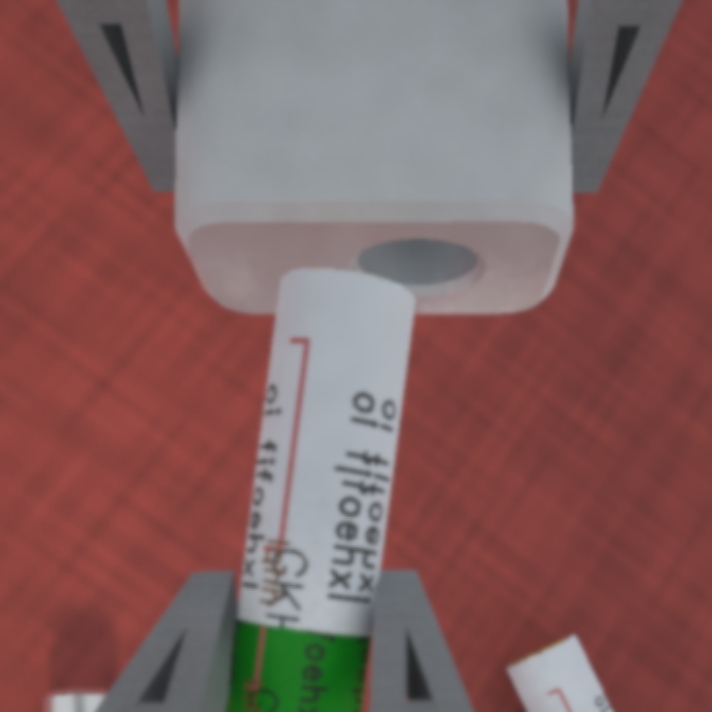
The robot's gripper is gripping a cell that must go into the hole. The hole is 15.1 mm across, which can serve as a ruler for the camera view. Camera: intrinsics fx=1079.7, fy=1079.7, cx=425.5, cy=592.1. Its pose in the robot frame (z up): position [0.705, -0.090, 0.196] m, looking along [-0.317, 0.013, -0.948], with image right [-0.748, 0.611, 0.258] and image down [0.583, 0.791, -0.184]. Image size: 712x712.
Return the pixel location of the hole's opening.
x=417, y=269
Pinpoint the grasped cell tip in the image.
x=348, y=287
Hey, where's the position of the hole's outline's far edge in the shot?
x=415, y=293
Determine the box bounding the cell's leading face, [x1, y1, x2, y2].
[281, 265, 415, 307]
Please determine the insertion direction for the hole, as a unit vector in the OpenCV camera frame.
[-0.01, -0.99, 0.12]
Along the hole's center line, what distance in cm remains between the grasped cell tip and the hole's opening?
1.03 cm
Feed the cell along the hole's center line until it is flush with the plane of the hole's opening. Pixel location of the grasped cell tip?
x=348, y=194
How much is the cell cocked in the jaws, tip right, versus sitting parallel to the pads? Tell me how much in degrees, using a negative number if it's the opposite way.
8
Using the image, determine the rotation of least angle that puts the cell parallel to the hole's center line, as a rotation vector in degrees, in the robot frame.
[7, -5, 6]
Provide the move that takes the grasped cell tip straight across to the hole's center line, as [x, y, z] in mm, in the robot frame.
[-10.2, 6.4, -16.8]
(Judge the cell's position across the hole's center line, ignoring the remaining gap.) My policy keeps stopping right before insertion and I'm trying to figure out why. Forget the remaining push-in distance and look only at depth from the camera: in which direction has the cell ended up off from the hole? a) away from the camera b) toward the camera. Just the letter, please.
b
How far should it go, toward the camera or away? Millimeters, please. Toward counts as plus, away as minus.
-19.1 mm
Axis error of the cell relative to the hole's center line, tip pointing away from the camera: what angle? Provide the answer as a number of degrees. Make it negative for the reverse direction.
-7
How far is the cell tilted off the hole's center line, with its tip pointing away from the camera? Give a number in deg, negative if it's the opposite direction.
-7
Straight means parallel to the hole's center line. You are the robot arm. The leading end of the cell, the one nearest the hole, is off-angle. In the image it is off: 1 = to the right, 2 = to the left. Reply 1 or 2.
1
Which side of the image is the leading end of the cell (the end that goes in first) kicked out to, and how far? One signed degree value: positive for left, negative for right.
-8°
